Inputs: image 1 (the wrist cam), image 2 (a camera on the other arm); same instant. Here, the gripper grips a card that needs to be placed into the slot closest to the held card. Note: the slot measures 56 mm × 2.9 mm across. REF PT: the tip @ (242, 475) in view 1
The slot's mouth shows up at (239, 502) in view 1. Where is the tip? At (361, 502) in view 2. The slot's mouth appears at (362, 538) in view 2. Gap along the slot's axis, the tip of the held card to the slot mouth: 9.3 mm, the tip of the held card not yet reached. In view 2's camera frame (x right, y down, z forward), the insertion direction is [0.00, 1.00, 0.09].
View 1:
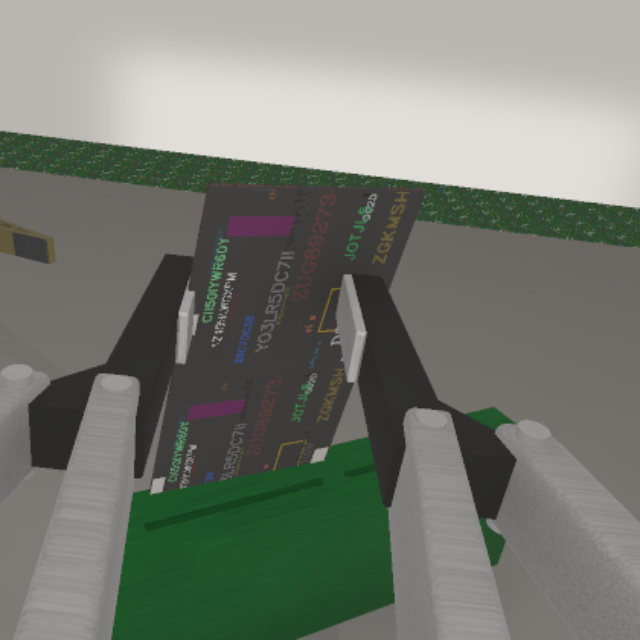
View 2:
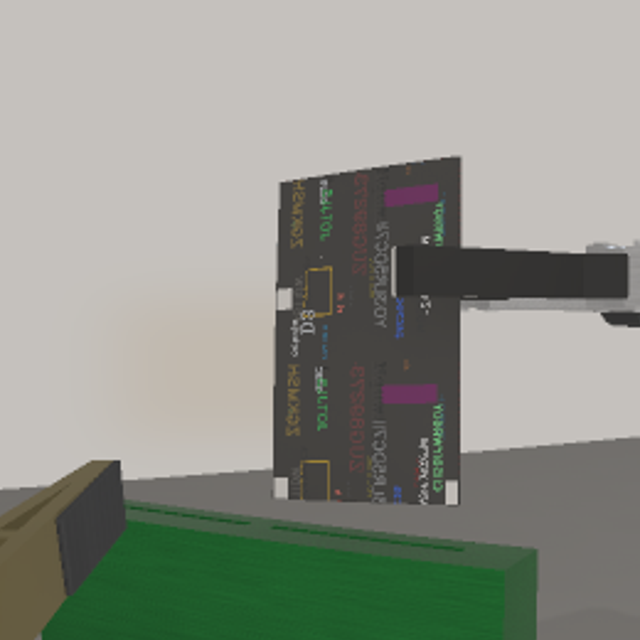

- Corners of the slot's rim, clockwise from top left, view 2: (268, 527), (274, 525), (465, 548), (460, 551)
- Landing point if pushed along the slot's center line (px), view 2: (361, 538)

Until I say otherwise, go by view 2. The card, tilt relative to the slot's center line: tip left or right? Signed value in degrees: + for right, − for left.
-1.0

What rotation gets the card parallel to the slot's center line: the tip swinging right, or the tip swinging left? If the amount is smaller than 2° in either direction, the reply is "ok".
ok
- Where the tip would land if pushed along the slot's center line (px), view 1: (239, 501)

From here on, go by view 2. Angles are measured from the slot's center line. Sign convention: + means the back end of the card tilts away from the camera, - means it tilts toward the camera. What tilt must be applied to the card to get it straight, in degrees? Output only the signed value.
-8.4

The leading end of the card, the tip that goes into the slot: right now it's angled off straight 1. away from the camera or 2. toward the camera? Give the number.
2

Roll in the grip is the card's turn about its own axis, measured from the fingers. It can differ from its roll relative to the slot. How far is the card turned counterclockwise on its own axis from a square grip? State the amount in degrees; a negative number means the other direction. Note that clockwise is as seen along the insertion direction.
28.2
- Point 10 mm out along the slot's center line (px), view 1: (243, 474)
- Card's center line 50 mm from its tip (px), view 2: (363, 304)
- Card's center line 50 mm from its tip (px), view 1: (285, 327)
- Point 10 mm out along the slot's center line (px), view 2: (361, 499)
